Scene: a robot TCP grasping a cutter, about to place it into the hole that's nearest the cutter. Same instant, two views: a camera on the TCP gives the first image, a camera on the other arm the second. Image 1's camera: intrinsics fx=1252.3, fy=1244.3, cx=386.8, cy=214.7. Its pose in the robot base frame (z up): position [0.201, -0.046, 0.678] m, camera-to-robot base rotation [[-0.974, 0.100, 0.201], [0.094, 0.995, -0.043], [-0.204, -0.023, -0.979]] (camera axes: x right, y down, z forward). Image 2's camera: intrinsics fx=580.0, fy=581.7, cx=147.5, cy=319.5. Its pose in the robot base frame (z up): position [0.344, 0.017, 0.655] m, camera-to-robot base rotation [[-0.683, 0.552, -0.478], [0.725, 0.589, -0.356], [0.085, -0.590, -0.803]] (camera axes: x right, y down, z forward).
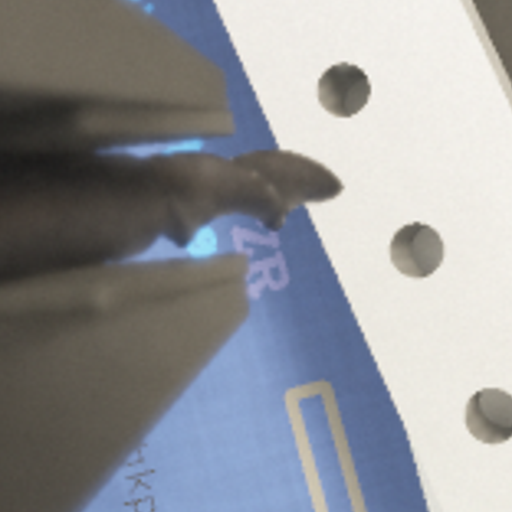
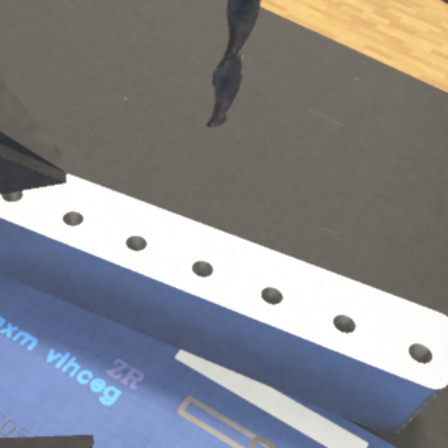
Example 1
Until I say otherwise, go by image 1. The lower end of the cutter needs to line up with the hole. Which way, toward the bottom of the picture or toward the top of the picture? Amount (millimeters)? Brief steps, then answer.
Leading end at (307, 186), hole at (416, 250)
Gap along the axis ≈ 52.7 mm
Pushed straight in, it lands at (412, 204)
Its miss has a component of 46.1 px toward the top of the picture
Scale that way ≈ 7.44 px/mm
Offset = 46.1 / 7.44 = 6.2 mm
Answer: Down, 6.2 mm
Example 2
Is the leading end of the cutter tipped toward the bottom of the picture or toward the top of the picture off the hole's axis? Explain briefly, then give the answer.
Leading end at (307, 186)
30 mm back along its center line: (162, 201)
If it were straight, that would be at (191, 167)
The difference has a component of 33.5 px toward the bottom of the picture
At about 14.34 px/mm, that's 33.5 / 14.34 = 2.3 mm
Its rear end leans asin(2.3 / 30) = 4° that way, so its leading end points toward the top of the picture
Answer: Up
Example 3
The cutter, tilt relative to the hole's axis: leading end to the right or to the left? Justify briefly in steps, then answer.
Leading end at (307, 186)
30 mm back along its center line: (162, 201)
If it were straight, that would be at (191, 167)
The difference has a component of 30.5 px to the left
At about 13.65 px/mm, that's 30.5 / 13.65 = 2.2 mm
Its rear end leans asin(2.2 / 30) = 4° that way, so its leading end points to the right
Answer: Right
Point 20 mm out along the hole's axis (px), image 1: (385, 251)
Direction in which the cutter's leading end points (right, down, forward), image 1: [0.28, -0.06, 0.96]
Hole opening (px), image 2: (202, 268)
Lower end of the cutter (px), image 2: (217, 121)
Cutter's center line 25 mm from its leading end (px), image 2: (237, 31)
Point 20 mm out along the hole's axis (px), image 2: (213, 224)
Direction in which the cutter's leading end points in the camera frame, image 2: [-0.08, 0.50, 0.86]
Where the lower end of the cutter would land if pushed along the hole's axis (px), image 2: (188, 258)
